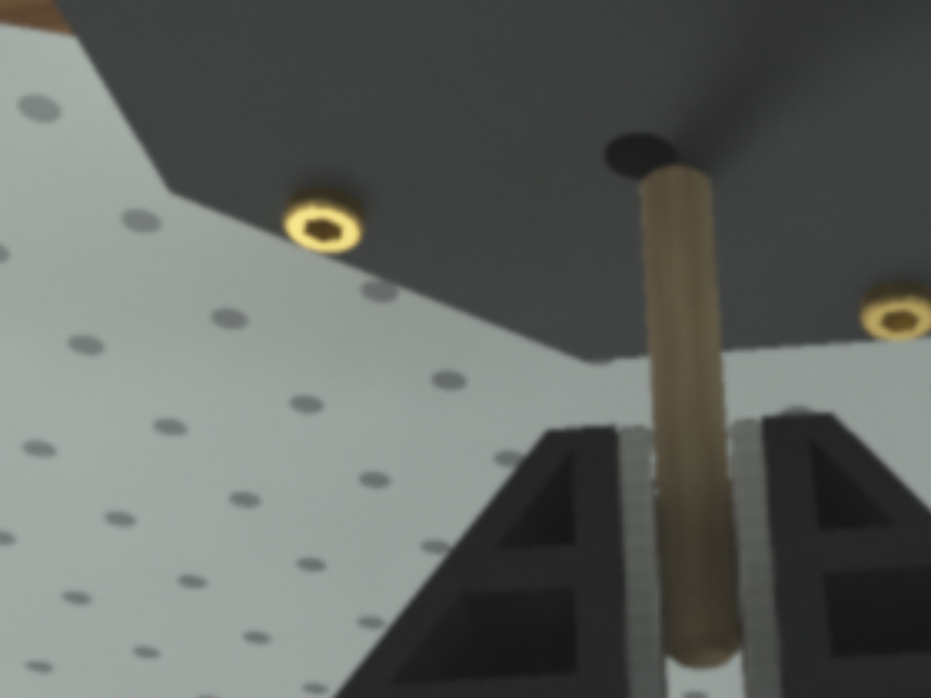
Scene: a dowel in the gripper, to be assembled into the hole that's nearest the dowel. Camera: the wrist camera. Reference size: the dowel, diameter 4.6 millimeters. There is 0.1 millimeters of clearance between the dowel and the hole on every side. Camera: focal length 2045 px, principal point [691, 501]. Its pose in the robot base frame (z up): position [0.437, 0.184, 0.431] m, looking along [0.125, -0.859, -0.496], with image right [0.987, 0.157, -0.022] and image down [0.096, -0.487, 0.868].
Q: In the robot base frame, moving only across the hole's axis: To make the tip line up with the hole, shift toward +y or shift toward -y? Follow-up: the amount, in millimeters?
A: 1.5 mm +y
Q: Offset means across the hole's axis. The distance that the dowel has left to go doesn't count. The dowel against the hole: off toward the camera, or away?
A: away
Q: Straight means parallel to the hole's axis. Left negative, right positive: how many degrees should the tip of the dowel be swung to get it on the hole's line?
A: 4°
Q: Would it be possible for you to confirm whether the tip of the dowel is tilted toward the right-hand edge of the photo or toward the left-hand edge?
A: It is tilted toward the left-hand edge.
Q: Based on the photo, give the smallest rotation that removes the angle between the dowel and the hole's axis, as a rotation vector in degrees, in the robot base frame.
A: [-3, -5, 0]
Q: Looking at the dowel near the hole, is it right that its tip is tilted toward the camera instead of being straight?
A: Yes
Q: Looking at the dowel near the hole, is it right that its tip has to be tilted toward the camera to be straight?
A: No
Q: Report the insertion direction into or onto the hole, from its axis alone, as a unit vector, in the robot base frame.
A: [0.00, 0.00, -1.00]
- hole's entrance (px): [640, 156]
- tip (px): [674, 178]
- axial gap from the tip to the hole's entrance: 0.3 mm
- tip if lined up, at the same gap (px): [640, 160]
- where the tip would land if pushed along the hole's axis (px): [675, 175]
